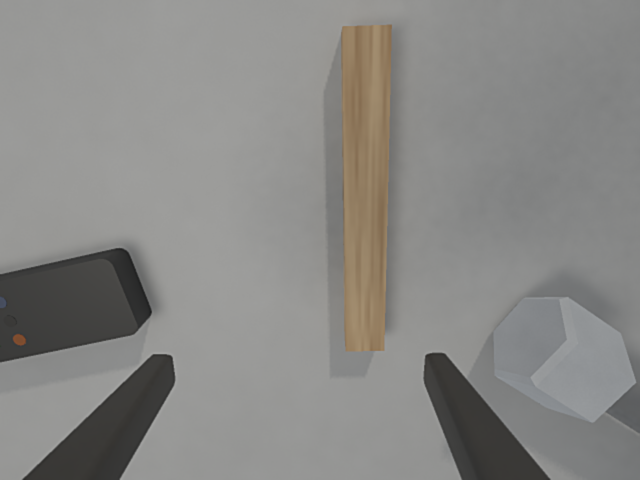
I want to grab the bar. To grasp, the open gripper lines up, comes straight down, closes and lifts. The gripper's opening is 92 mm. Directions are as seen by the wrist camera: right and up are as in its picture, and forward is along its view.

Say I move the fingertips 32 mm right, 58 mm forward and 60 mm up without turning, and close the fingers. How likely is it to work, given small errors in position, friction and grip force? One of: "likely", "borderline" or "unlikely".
borderline

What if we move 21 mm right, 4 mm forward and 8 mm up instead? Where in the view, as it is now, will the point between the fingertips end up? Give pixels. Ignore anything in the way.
[355, 343]

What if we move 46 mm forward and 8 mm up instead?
[303, 320]

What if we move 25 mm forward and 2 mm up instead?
[301, 343]

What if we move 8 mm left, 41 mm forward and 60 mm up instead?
[286, 212]

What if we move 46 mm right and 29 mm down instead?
[424, 445]

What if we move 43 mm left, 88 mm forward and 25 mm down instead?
[233, 362]

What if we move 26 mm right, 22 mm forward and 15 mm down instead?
[362, 385]
